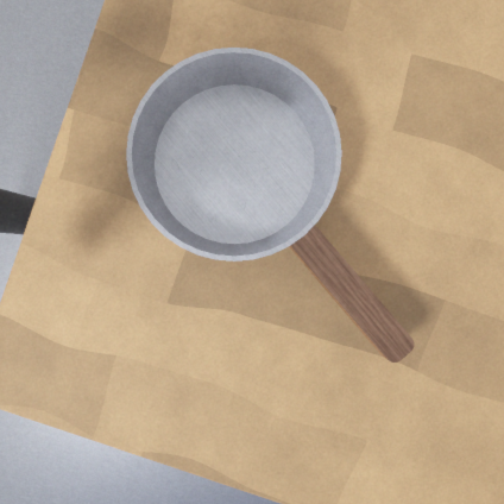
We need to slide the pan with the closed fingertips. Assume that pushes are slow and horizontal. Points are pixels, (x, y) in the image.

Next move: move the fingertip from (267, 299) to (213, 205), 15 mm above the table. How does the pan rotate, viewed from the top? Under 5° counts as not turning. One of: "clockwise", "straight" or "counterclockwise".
clockwise

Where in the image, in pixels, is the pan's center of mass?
(241, 169)

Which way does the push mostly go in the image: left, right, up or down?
up
